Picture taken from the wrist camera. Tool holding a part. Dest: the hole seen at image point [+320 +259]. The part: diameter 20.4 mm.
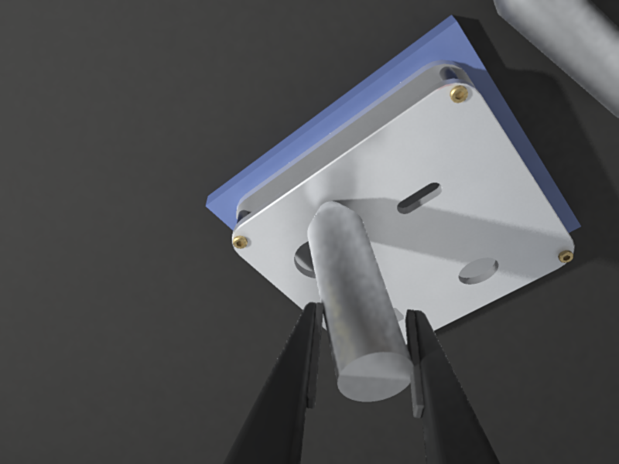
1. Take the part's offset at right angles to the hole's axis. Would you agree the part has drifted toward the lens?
Yes
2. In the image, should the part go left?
Yes
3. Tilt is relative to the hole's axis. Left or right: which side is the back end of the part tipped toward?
Right
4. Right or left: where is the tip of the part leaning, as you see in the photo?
left
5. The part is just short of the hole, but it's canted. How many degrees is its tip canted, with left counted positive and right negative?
+6°
